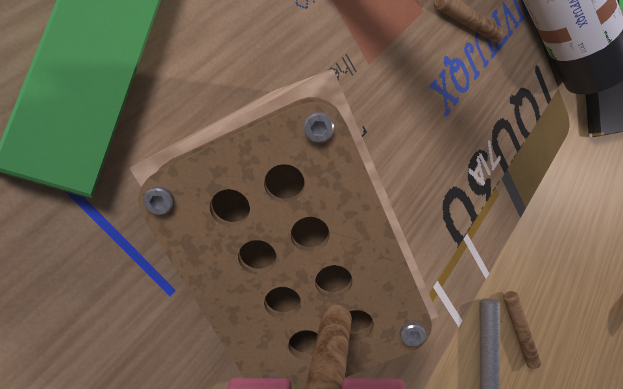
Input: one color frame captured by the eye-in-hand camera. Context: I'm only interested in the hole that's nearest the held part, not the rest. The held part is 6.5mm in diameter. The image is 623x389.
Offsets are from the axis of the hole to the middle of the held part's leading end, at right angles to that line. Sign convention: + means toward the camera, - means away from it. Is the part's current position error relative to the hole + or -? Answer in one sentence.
The error is -.

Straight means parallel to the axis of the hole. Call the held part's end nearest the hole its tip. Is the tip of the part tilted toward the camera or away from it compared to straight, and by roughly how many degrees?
Away from the camera, 2°

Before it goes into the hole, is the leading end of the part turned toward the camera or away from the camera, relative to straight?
away

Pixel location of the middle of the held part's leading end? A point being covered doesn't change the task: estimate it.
[337, 315]

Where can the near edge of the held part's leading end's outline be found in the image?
[335, 306]

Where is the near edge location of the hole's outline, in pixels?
[331, 265]

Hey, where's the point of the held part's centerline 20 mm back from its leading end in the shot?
[325, 379]

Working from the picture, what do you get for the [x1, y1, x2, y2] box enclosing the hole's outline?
[315, 265, 352, 298]

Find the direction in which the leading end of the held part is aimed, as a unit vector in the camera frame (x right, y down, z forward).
[0.15, -0.31, 0.94]

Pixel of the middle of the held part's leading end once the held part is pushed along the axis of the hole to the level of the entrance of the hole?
[334, 296]
